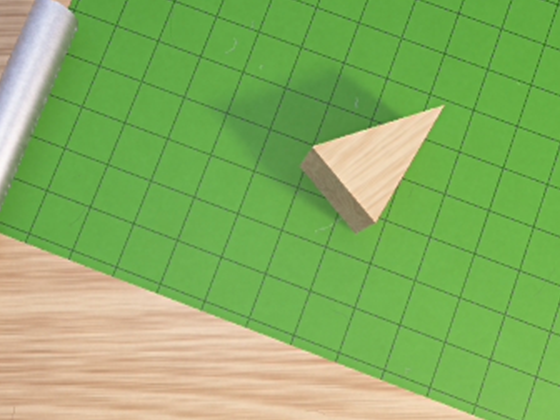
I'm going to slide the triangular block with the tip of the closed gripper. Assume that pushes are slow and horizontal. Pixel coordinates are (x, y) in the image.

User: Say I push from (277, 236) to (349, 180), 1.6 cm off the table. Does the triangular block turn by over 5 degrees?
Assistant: No
